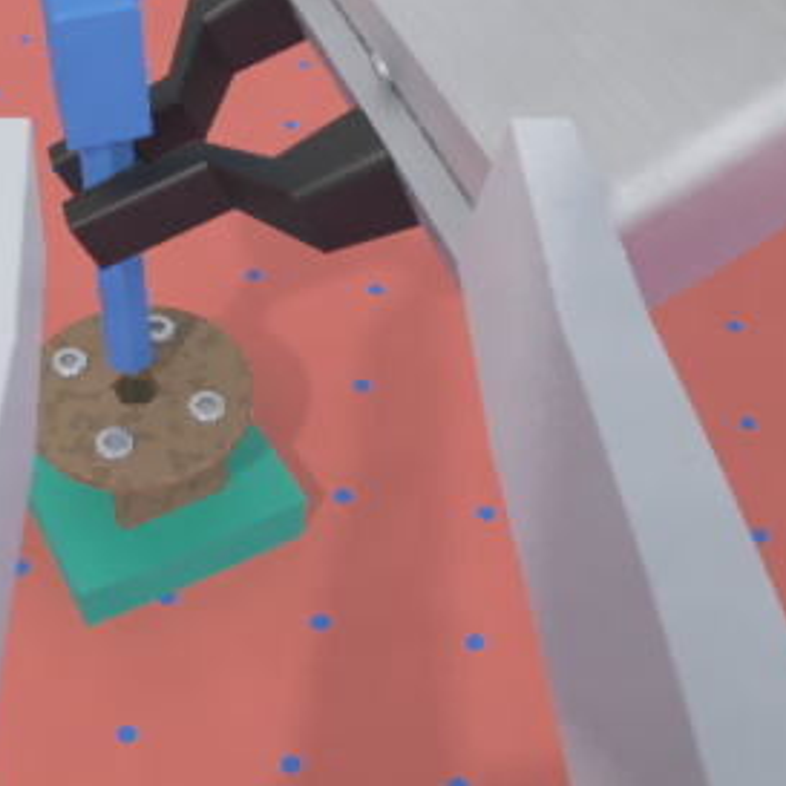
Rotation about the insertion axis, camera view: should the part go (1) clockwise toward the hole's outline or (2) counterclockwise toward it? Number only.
2
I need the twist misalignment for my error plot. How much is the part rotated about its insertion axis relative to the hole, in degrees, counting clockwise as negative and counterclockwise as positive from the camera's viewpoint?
-12°
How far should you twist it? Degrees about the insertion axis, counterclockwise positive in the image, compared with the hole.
+12
